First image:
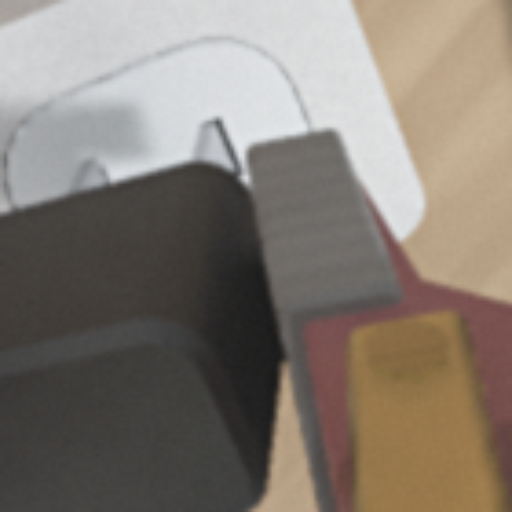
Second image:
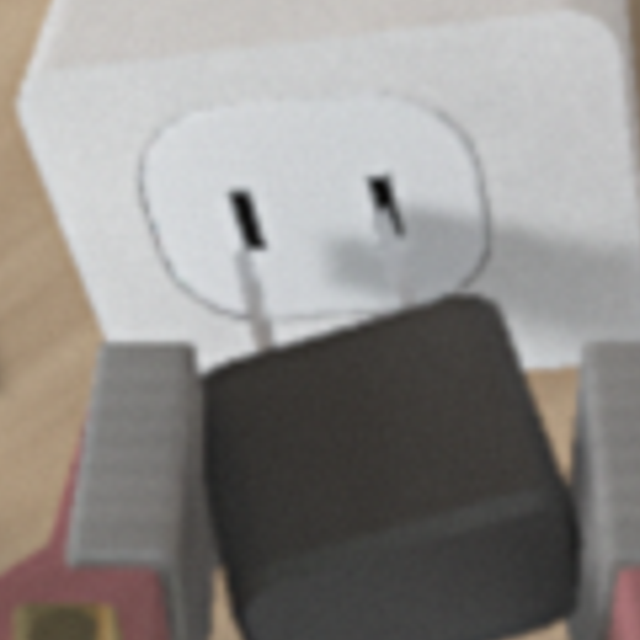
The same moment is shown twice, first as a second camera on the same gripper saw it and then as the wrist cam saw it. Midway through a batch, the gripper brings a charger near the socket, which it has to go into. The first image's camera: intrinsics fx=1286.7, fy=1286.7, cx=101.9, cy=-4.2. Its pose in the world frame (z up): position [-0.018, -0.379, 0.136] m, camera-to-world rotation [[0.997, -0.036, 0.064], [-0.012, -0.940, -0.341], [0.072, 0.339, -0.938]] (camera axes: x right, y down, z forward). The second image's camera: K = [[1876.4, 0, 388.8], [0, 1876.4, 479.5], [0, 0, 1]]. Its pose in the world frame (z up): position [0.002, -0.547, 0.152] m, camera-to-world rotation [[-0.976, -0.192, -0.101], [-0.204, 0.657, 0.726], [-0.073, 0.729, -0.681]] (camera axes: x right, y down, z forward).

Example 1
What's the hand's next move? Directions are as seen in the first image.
Tilt the charger's rear end 16° to the right, pivoting on its tip. Shift the charger 2.3 mm away from the viewer. Then slide it straight in.
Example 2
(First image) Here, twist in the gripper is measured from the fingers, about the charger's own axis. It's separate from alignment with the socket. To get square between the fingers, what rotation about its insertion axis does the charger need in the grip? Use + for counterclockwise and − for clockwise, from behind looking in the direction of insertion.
-11°
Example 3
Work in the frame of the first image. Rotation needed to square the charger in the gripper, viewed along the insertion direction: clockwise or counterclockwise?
Clockwise
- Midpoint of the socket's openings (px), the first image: [163, 173]
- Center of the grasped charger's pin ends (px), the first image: [160, 167]
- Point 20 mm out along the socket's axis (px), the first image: [191, 282]
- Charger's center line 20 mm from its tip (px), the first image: [120, 284]
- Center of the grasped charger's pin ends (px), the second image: [316, 253]
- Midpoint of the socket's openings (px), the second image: [315, 213]
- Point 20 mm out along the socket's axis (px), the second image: [291, 367]
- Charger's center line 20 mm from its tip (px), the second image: [361, 411]
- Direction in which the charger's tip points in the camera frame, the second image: [-0.21, -0.73, 0.65]
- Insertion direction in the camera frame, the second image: [0.07, -0.73, 0.68]
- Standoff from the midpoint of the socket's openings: 2.8 mm
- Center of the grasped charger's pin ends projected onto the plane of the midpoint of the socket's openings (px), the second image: [319, 233]
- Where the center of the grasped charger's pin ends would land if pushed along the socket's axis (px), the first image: [156, 154]
